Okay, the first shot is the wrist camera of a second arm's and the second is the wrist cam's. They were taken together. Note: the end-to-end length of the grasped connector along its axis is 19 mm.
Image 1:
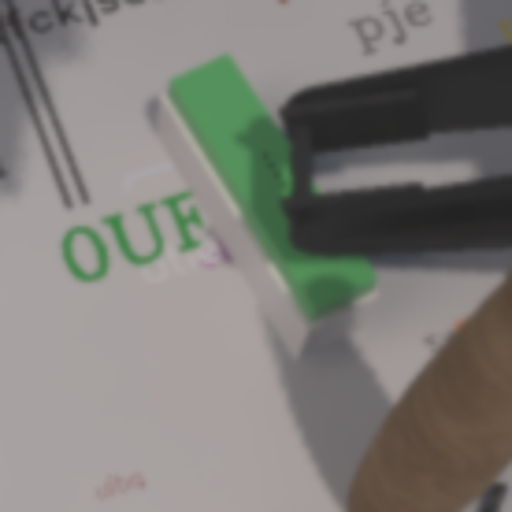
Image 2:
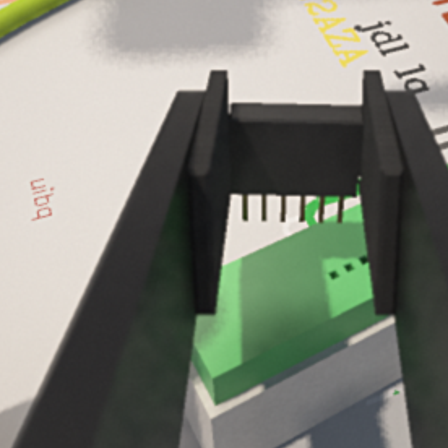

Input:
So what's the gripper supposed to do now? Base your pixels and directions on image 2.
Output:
Tilt the grasped connector's upper end 5 degrees closer to the camera, pivoting on its bottom. Roll it 30 degrees counterclockwise, as seen from its upper end. Move the grasped connector 11.4 mm right and 2.9 mm farther from the camera. Then slide it straight in.
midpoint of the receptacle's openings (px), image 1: (281, 179)
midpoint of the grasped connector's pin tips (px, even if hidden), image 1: (298, 208)
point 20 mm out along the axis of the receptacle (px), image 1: (293, 133)
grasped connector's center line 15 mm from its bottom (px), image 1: (302, 172)
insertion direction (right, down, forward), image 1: [0.02, 0.42, 0.91]
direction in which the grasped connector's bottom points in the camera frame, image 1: [0.11, 0.43, 0.89]
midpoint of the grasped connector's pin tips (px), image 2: (292, 220)
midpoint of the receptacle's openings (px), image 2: (371, 256)
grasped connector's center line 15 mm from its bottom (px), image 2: (296, 137)
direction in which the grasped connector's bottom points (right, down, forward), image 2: [-0.03, 0.80, 0.60]
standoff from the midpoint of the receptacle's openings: 10.6 mm
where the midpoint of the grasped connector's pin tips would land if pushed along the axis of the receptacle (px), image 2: (291, 266)
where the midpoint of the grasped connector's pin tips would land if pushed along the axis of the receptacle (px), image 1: (291, 230)

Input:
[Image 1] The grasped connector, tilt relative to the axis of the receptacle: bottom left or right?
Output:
right
